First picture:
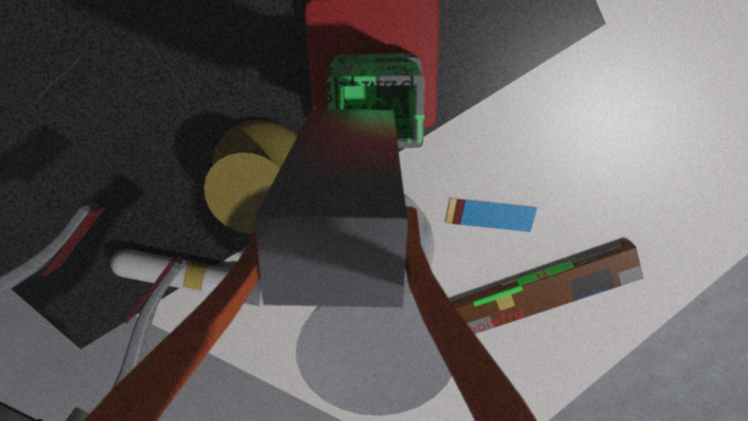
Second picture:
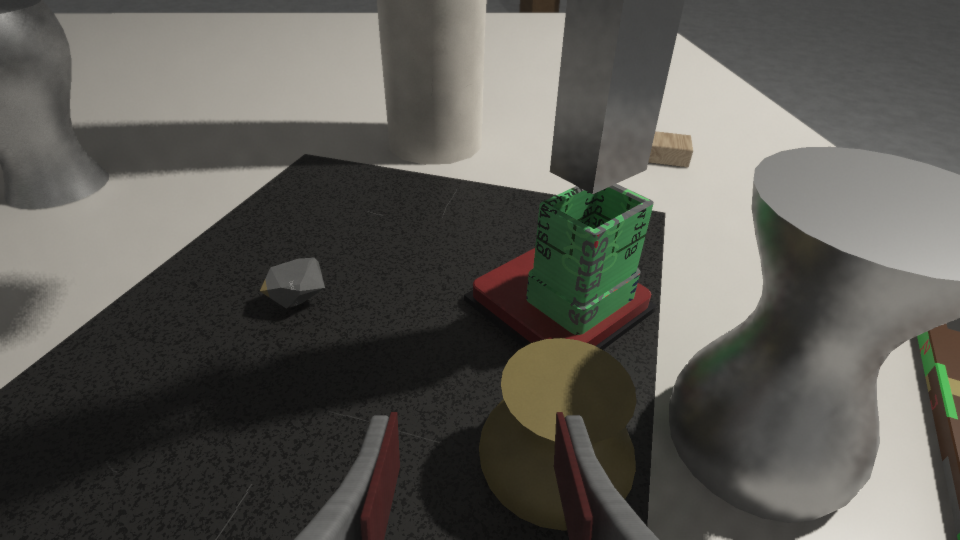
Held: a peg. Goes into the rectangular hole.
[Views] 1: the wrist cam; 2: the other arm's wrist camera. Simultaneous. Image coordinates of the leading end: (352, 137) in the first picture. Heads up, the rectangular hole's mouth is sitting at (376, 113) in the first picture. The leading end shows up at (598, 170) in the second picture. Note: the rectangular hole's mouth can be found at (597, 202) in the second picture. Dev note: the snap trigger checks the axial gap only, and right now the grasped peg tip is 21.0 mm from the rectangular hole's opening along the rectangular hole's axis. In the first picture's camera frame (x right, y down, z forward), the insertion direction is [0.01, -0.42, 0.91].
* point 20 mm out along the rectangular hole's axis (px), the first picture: (376, 125)
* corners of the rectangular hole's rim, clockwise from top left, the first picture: (336, 87), (414, 85), (414, 139), (339, 140)
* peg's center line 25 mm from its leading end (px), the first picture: (349, 156)
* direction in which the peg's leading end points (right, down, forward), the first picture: [0.01, -0.42, 0.91]
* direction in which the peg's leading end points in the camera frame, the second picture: [-0.01, 0.79, 0.61]
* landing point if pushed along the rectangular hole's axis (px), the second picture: (590, 214)
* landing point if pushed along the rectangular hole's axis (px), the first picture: (354, 124)
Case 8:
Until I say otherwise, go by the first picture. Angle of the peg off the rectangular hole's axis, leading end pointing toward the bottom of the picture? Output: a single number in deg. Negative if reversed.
0
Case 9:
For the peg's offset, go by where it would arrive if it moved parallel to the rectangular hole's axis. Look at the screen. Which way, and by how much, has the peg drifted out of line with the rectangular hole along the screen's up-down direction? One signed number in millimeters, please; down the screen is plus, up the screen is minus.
+4.9 mm
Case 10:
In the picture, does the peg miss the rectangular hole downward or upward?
It misses downward in the picture.
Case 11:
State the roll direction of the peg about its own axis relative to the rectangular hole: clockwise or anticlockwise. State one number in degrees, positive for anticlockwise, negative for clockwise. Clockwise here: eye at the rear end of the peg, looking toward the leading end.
-2
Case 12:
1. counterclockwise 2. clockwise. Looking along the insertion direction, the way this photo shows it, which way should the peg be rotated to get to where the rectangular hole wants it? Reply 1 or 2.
1
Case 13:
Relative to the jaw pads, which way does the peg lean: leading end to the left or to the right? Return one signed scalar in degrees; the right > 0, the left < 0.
0
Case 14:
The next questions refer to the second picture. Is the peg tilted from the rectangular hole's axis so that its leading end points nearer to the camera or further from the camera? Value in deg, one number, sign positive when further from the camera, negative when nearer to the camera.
0
